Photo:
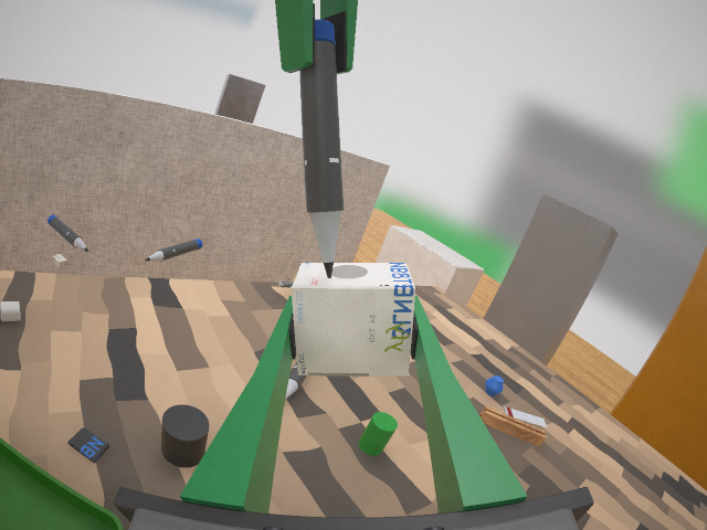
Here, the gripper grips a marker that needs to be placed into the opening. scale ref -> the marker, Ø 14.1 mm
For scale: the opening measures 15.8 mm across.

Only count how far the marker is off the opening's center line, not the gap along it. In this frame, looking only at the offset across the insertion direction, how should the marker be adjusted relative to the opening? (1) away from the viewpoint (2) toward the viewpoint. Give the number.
1

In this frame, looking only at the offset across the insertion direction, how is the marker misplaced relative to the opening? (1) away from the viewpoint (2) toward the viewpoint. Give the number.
2

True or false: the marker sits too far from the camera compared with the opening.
False

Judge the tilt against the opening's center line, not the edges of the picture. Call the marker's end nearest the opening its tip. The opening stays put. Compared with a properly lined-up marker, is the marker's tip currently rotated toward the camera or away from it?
The tip is rotated 10° toward the camera.

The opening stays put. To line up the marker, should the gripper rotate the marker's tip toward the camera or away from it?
Rotate the tip 10° away from the camera.

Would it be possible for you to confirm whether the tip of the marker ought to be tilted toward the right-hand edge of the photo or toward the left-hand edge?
It ought to be tilted toward the left-hand edge.

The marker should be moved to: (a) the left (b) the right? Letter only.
b

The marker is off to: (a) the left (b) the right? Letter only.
a
